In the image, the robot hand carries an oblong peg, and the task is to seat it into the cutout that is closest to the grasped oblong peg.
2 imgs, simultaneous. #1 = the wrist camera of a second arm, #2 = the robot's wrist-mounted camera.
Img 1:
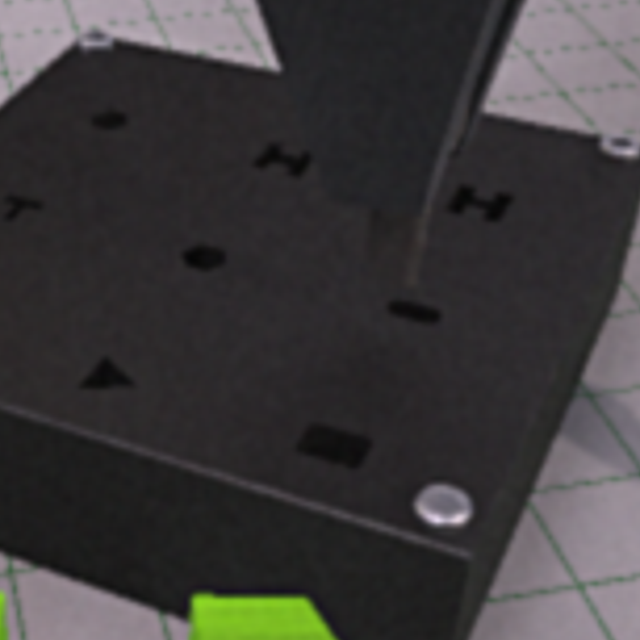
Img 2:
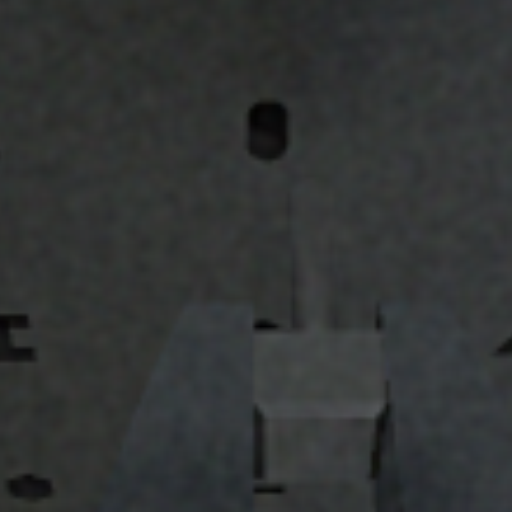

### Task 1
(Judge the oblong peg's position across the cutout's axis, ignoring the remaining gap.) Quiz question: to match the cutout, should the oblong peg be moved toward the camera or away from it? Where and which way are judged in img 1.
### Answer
Away from it
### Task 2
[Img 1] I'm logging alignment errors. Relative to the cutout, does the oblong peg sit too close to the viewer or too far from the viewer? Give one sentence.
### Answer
It sits too close to the viewer.
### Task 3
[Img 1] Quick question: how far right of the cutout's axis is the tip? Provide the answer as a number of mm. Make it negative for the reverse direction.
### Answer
-4.2
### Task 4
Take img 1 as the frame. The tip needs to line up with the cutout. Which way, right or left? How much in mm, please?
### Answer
4.2 mm right
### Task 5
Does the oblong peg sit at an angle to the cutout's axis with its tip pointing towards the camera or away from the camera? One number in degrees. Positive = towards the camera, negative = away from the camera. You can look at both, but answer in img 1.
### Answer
0
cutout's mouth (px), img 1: (414, 311)
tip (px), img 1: (389, 276)
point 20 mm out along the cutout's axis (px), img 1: (431, 192)
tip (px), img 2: (309, 208)
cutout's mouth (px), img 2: (267, 131)
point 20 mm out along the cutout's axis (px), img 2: (269, 274)
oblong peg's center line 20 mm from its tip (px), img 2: (315, 359)
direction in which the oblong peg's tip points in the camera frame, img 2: [0.00, -0.77, 0.64]
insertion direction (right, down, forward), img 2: [0.00, -0.78, 0.62]
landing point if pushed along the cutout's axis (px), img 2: (307, 154)
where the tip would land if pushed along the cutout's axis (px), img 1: (383, 321)
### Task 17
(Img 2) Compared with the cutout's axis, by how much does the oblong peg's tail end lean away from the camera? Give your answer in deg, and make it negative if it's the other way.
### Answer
-1
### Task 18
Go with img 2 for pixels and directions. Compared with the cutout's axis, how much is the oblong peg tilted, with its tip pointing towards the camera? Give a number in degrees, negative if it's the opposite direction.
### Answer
-1
